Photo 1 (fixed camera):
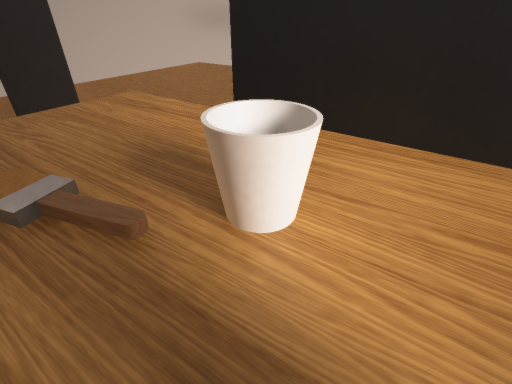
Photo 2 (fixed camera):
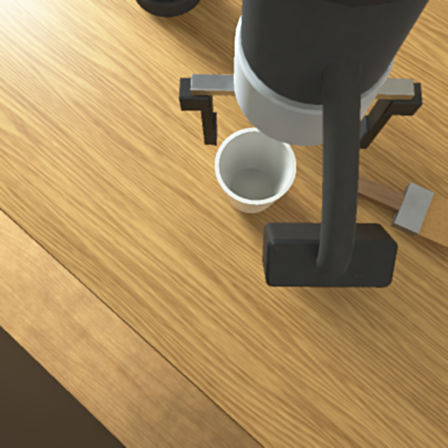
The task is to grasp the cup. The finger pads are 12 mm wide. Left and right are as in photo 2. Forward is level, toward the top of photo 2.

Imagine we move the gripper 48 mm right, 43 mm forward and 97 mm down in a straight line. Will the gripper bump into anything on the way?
No.
